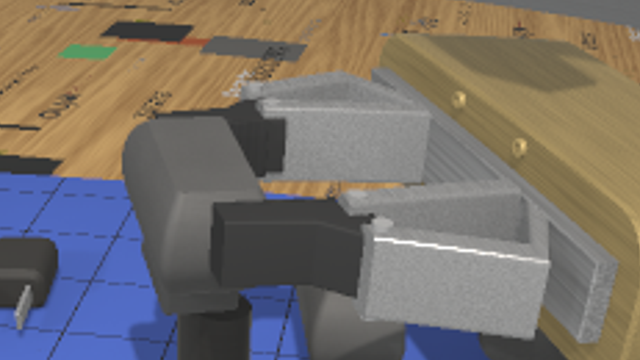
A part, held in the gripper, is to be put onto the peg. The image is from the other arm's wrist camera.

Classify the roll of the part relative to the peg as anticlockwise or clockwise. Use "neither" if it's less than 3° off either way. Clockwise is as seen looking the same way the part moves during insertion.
Clockwise

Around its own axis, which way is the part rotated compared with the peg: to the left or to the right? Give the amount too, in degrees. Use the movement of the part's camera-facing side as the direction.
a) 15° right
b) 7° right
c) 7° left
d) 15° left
d

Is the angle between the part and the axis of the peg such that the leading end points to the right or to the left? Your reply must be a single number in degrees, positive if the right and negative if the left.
-5

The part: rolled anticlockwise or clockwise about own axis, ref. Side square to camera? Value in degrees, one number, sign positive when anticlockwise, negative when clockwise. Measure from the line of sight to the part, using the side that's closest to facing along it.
17

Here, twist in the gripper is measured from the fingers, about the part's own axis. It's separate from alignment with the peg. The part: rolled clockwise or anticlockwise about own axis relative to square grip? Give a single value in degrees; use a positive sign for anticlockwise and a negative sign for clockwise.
0

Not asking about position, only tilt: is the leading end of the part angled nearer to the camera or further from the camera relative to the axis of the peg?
Further

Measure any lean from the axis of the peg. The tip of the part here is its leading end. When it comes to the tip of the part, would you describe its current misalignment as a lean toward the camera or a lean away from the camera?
Away

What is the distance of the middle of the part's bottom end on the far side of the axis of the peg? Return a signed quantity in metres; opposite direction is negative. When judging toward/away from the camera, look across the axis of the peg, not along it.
0.0051

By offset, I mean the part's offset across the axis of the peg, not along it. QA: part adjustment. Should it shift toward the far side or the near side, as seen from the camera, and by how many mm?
Near side, 5.1 mm

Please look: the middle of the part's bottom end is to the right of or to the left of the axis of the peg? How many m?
0.0066 m left
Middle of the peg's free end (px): (214, 298)
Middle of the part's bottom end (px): (188, 278)
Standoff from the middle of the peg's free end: 0.0027 m
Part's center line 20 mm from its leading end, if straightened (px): (188, 207)
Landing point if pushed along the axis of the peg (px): (188, 288)
